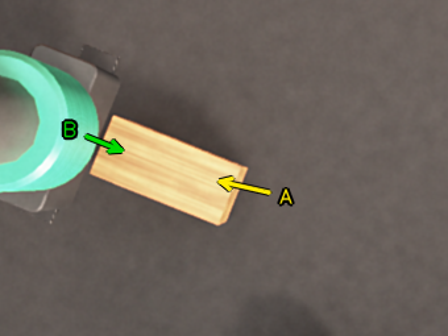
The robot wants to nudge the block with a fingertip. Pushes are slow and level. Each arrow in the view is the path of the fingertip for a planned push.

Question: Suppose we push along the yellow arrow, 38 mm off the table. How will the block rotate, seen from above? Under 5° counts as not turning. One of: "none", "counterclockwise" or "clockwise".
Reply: none
